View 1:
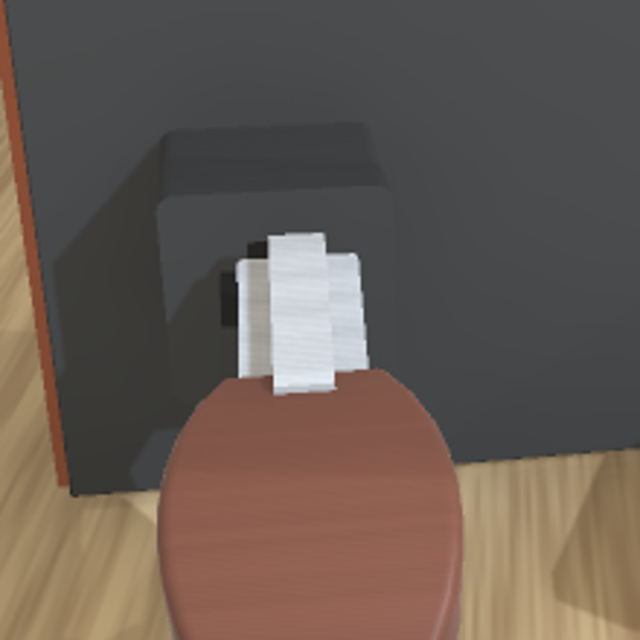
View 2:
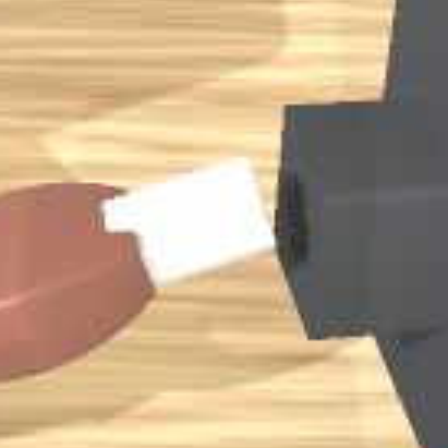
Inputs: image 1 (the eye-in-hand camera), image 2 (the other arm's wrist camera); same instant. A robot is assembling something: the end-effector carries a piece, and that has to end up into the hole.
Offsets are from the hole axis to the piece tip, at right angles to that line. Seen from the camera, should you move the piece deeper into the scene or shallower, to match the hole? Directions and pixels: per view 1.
Deeper

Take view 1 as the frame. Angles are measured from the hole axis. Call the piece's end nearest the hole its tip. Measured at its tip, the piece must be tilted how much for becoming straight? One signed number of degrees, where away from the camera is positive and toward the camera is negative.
+19°

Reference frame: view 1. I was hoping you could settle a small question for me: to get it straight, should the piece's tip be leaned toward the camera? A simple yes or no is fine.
No

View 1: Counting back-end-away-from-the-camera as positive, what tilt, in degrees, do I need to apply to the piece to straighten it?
-19 degrees

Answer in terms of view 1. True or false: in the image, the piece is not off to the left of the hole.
True

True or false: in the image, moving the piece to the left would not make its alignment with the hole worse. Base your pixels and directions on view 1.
True

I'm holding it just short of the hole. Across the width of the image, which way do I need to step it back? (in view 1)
To the left.

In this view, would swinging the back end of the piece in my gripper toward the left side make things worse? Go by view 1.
Yes

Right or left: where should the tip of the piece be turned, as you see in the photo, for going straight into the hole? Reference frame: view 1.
left
